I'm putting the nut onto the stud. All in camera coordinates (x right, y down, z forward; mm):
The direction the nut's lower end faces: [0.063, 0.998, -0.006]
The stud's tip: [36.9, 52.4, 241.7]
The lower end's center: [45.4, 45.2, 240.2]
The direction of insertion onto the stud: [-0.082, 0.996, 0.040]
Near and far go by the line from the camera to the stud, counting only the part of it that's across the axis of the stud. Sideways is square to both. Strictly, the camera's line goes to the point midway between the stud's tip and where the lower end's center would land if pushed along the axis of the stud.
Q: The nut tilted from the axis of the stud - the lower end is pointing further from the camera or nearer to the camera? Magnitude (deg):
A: 1.0° nearer
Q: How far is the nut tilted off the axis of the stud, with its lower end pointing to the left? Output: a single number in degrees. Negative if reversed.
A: -8.7
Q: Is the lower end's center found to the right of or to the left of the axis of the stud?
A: Right
